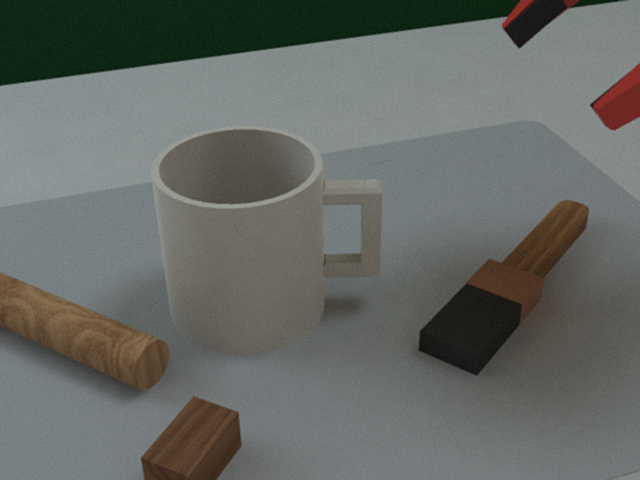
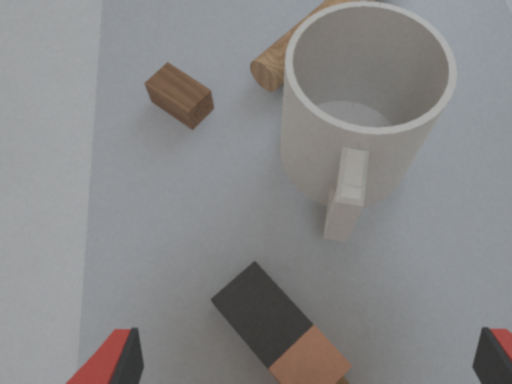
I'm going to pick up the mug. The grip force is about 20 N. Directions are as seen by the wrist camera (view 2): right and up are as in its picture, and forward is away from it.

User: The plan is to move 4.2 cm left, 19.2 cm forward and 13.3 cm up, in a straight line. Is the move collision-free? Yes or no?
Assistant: No

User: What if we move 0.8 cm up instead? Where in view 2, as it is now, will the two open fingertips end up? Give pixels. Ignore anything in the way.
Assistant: (141, 315) and (476, 314)

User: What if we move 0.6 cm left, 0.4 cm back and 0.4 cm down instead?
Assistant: (110, 369) and (458, 369)
